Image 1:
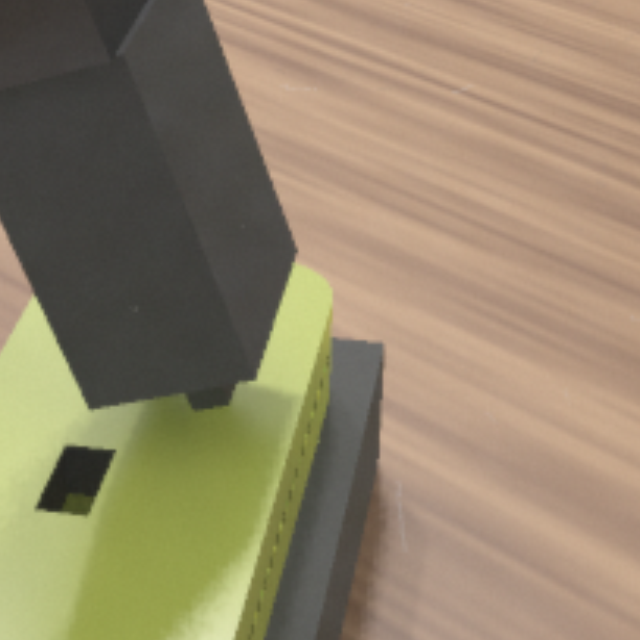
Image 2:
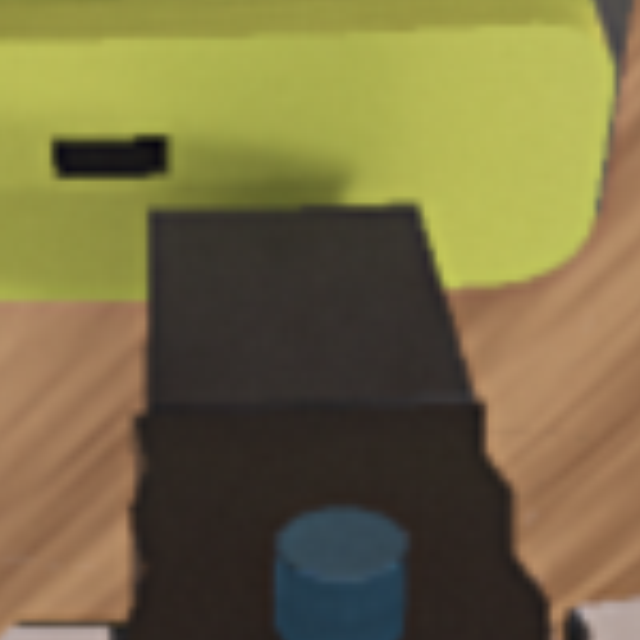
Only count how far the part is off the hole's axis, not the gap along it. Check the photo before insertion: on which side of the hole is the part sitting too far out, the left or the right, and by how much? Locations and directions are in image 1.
The right, 11.5 mm

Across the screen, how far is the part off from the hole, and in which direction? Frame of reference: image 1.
11.5 mm to the right

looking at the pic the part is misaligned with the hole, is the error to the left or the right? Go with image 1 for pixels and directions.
to the right

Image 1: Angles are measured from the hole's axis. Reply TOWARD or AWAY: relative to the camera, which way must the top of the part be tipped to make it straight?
TOWARD

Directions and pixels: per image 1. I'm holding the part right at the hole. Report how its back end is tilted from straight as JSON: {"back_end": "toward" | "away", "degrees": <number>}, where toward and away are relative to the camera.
{"back_end": "away", "degrees": 4}

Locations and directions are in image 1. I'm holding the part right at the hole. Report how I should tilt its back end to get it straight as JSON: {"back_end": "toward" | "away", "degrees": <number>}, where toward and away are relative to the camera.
{"back_end": "toward", "degrees": 4}

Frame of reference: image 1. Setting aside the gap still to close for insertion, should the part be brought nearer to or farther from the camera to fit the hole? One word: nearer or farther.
nearer

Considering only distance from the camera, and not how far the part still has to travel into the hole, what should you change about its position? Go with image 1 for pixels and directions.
Move it closer to the camera

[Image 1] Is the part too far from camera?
Yes

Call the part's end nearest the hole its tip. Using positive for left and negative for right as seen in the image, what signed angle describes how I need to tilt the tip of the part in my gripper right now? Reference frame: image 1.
19°

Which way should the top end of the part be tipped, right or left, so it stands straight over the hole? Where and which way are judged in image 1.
It should be tipped right.
